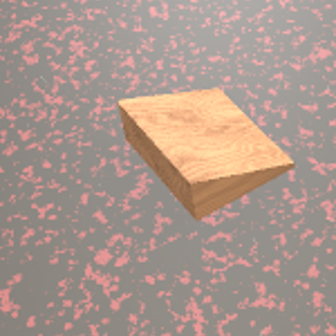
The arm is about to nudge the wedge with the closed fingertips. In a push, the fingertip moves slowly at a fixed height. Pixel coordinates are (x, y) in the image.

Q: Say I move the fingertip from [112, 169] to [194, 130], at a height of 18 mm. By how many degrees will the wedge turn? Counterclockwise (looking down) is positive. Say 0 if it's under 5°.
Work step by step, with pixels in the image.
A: In the image, it goes mostly right.
The center of mass is at [194, 146]. Projected to the push's height, it's at [192, 130].
The push's line passes through the center of mass.
Pushing right, through the center of mass, slides it with almost no turn.
Answer: 0
